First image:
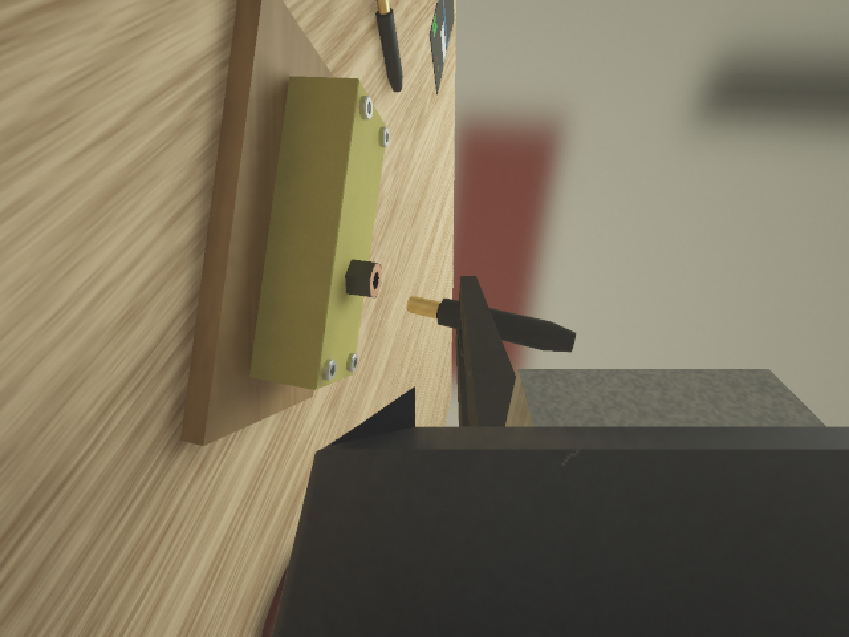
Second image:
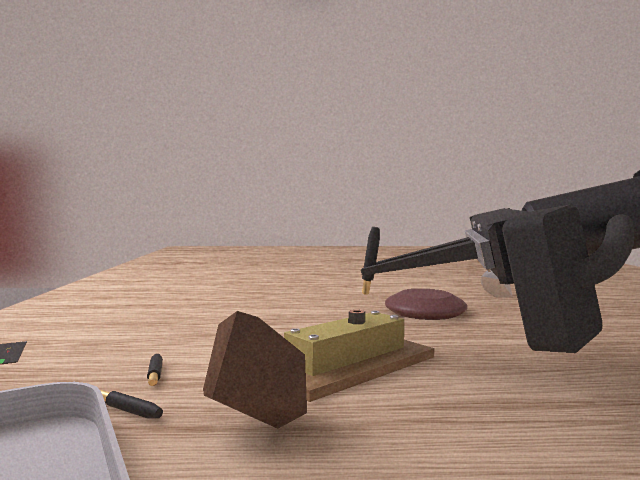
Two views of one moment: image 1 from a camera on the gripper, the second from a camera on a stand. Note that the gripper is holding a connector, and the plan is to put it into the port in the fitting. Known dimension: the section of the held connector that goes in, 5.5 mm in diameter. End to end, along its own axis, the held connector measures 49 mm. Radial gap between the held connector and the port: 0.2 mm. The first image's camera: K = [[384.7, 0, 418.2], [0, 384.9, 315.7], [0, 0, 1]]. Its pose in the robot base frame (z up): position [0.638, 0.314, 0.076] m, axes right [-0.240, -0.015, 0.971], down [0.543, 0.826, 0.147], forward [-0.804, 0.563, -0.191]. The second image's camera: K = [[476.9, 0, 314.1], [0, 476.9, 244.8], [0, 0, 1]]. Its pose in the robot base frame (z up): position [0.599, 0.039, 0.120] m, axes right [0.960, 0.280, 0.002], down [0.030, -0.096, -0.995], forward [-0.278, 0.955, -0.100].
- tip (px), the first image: (408, 303)
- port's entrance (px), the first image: (375, 280)
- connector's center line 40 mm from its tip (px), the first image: (538, 334)
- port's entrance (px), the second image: (356, 311)
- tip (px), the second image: (365, 293)
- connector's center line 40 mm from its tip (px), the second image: (373, 240)
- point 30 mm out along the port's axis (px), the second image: (357, 270)
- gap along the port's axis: 12.6 mm
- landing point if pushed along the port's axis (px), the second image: (365, 310)
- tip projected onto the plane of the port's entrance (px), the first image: (370, 297)
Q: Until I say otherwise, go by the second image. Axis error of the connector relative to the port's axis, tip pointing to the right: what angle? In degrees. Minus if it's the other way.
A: -8
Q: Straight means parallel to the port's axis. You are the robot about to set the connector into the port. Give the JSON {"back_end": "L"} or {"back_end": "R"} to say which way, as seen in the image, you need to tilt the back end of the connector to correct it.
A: {"back_end": "L"}
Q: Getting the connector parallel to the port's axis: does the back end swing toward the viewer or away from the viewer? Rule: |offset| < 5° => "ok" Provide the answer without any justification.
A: ok
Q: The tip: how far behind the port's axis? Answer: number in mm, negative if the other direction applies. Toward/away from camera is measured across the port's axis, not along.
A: 2.3
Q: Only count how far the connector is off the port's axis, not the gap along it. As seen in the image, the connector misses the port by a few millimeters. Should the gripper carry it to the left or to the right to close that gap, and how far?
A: To the left, 5.9 mm
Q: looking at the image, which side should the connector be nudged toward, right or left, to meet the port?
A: left
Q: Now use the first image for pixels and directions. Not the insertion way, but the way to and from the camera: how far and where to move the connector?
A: 2.8 mm farther from the camera
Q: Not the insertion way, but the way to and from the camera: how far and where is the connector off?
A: 2.8 mm too close to the camera
